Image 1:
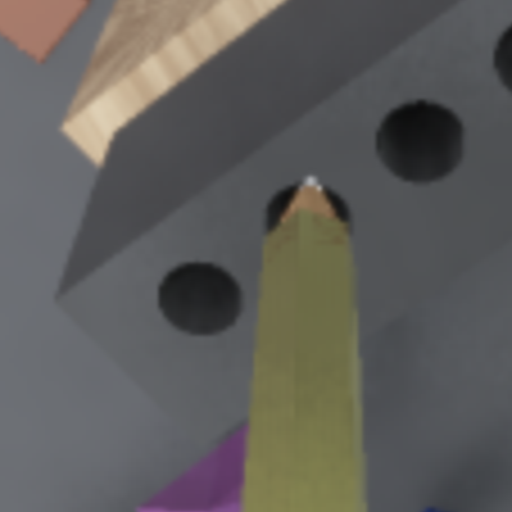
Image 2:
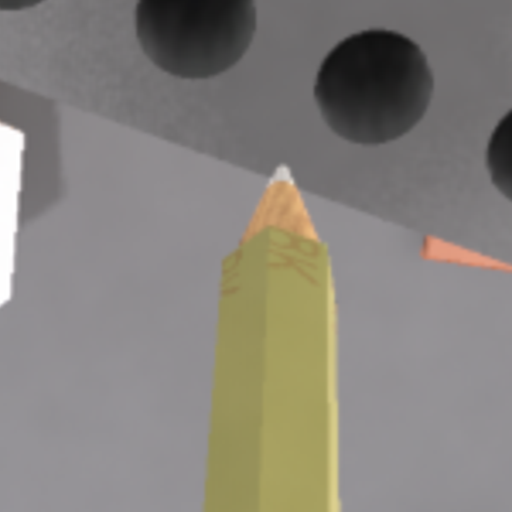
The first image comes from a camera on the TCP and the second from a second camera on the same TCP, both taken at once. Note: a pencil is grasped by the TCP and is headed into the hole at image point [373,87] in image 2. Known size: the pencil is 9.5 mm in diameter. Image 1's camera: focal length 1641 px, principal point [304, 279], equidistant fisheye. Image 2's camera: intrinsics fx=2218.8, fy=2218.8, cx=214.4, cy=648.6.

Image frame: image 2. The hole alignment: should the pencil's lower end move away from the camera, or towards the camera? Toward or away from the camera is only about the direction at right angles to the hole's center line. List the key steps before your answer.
Image 2: leading end at [282, 170], hole at [373, 87]
Image 1: leading end at [310, 180], hole at [307, 222]
Let g be the gap along the axis, d the offset away from image 2's camera, and s the offset to the right in image 2
s ≈ -9.8 mm
In image 2 it looks 3.5 mm out along the axis: 0.37 g + 0.93 d + 0.06 s = 3.5
In image 1 it looks -4.8 mm out along the axis: 0.46 g - 0.08 d + 0.88 s = -4.8
Solving: g = 8.5 mm, d = 1.0 mm
Answer: towards
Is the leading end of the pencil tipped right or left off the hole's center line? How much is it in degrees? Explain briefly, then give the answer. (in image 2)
Leading end at [282, 170]
50 mm back along its center line: [273, 468]
If it were straight, that would be at [356, 453]
The difference has a component of 83.2 px left
At about 14.71 px/mm, that's 83.2 / 14.71 = 5.7 mm
Its rear end leans asin(5.7 / 50) = 7° that way, so its leading end points right
Answer: right, 7 deg
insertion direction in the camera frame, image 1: [0.04, -0.49, 0.87]
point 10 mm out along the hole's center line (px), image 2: [389, 129]
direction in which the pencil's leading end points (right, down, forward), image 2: [0.04, -0.58, 0.81]
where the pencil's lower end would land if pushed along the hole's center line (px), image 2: [272, 134]
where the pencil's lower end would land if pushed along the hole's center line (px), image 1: [313, 148]
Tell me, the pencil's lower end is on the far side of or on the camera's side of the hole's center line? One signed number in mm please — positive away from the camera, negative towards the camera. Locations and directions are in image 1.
-9.9
